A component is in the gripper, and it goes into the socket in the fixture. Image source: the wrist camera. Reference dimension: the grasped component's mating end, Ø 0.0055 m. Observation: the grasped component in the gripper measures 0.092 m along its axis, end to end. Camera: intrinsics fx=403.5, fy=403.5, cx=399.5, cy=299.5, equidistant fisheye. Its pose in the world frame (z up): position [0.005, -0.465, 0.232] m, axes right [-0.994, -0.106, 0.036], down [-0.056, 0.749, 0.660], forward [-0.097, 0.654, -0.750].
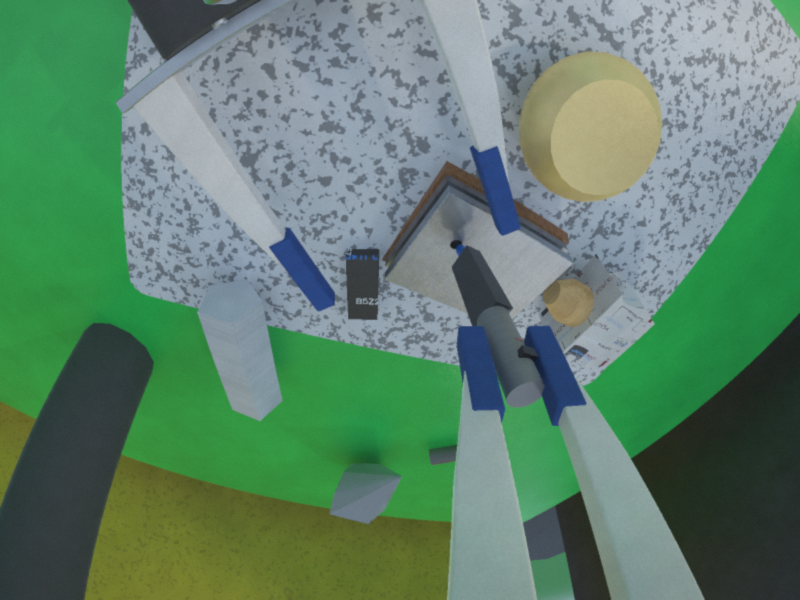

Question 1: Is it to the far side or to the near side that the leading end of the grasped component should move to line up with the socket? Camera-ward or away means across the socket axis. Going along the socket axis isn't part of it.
near side
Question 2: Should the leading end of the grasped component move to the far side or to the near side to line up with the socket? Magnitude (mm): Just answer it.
1.0 mm to the near side
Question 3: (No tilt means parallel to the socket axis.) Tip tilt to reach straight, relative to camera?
6° toward the camera.
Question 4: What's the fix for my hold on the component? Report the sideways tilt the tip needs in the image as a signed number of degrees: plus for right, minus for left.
10°
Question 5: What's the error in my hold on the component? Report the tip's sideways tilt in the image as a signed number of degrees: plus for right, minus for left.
-10°
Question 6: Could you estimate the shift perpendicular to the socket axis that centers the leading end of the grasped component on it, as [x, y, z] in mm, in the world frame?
[1.9, -0.4, 0.0]
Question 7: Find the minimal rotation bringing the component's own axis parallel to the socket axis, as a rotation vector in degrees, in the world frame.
[-8, 7, 0]
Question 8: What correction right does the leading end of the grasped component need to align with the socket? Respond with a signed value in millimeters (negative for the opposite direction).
-1.7
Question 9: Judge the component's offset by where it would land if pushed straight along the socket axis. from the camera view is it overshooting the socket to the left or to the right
to the right
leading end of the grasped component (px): (459, 247)
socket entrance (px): (456, 244)
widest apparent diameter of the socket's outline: 13 px
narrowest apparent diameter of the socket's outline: 10 px
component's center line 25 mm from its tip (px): (473, 276)
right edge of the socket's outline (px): (462, 243)
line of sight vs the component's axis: 35°
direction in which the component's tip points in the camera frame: [-0.13, -0.62, 0.77]
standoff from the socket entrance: 1.1 mm
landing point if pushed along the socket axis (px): (459, 245)
